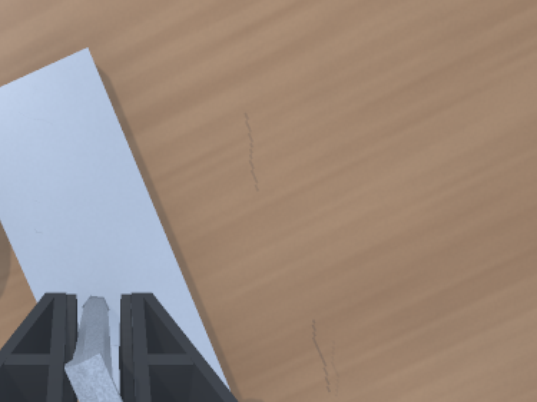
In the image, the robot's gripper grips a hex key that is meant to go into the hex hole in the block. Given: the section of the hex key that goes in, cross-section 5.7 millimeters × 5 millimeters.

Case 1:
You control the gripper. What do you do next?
It's lined up and straight, so push it straight in.
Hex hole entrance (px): [95, 308]
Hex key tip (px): [95, 309]
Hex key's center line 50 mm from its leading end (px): [93, 345]
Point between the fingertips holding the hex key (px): [98, 325]
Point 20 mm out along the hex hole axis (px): [94, 320]

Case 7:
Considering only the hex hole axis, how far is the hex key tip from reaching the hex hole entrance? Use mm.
Can't tell exactly from nearly end-on: about 0 to 15 mm. A look from the side would help.
